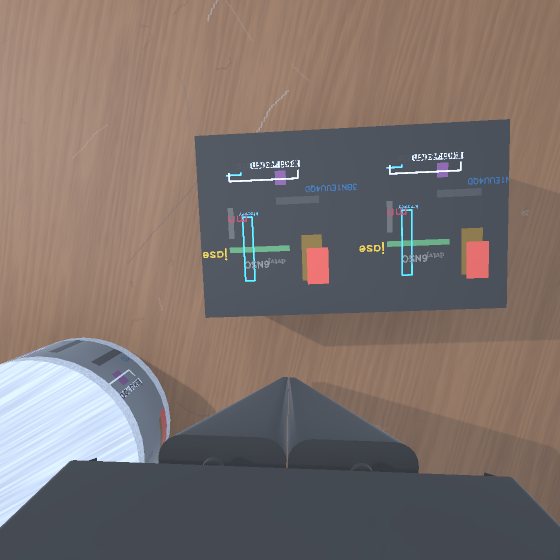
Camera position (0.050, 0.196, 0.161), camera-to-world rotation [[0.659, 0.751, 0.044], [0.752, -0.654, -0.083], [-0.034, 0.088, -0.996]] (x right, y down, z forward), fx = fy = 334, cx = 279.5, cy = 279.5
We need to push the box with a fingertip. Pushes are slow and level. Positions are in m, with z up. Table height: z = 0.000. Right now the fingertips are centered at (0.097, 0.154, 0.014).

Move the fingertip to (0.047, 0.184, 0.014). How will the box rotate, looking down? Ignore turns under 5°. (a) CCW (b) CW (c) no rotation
b

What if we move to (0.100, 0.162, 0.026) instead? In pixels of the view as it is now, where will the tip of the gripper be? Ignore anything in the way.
(307, 394)
